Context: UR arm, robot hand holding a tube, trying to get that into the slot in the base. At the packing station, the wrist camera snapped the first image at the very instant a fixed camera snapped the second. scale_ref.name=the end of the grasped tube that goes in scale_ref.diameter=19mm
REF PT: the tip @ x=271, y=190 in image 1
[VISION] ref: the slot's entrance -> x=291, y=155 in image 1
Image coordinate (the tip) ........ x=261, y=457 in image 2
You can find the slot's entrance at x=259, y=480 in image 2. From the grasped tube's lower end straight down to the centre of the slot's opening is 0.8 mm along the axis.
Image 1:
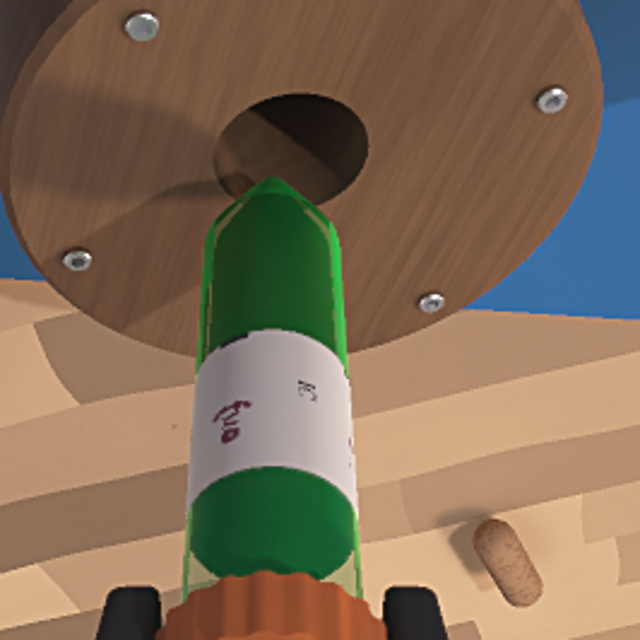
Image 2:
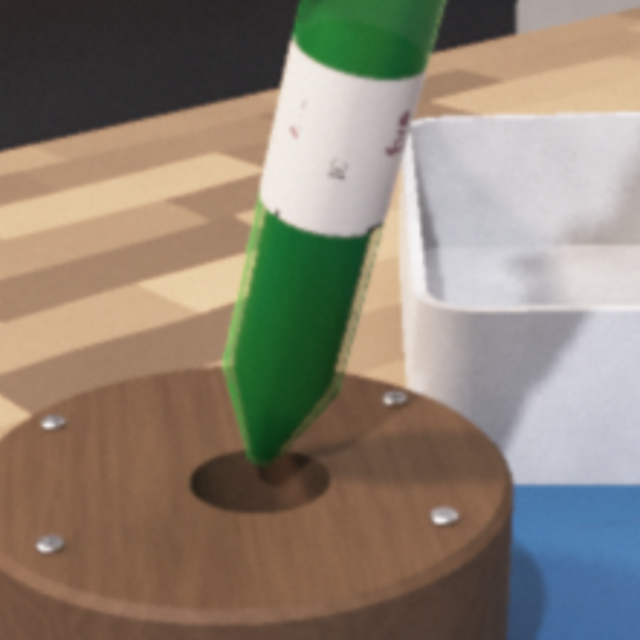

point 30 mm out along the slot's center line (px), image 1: x=321, y=313
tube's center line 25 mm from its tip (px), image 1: x=271, y=286
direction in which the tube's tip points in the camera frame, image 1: [0.00, -0.68, 0.73]
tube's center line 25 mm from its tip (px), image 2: x=292, y=332
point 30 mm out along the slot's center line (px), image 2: x=254, y=306
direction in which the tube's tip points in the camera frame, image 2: [-0.15, 0.78, 0.61]
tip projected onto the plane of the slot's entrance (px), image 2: x=262, y=462
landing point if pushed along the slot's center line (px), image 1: x=271, y=186
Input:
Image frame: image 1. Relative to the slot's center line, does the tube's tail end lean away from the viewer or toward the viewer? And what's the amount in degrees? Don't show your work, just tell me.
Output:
15.5° toward
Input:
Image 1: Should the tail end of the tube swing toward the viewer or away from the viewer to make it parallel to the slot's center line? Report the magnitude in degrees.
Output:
15.5° away
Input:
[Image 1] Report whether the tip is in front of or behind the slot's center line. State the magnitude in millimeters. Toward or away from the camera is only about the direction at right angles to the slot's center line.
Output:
5.3 mm behind
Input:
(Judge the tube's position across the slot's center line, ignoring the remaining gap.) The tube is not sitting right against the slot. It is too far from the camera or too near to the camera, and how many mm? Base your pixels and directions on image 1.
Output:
Too far from the camera, by 5.3 mm.
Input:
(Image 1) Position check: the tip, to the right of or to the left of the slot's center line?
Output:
left
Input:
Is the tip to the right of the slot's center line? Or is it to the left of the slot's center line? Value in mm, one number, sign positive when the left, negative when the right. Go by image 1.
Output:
3.7
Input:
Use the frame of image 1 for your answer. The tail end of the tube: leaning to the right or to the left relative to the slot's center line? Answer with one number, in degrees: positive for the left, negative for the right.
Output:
5.0
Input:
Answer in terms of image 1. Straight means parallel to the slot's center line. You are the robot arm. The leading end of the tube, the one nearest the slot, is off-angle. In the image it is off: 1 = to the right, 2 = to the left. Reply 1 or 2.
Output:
1
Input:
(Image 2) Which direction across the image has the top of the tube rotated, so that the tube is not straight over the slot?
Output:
Right
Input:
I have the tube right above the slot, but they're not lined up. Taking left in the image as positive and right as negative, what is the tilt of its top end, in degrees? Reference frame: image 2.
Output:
-12.2°
